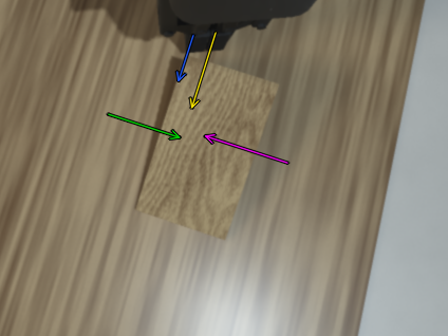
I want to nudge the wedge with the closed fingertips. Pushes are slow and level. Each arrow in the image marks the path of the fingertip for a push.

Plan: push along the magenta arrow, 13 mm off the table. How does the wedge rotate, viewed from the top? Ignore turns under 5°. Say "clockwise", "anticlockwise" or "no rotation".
clockwise
